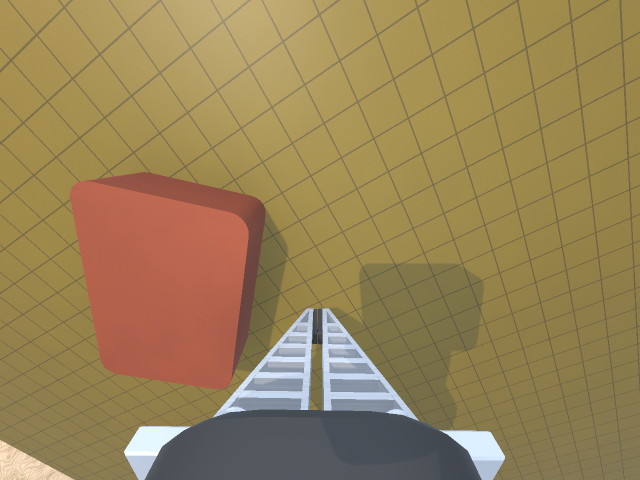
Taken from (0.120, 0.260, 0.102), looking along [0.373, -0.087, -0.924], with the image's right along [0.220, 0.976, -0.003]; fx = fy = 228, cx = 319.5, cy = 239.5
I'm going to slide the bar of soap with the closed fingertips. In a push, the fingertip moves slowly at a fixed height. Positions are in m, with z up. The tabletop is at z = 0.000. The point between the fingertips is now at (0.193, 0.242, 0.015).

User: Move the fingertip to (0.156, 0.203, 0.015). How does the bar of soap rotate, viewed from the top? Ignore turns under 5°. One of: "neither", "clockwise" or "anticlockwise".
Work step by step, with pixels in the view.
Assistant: The push goes from (317, 313) to (210, 262).
In the view, it goes mostly left.
The center of mass is at (183, 287).
The push's line passes above the center of mass.
Pushing left, above the center of mass, turns it counterclockwise.
Answer: anticlockwise
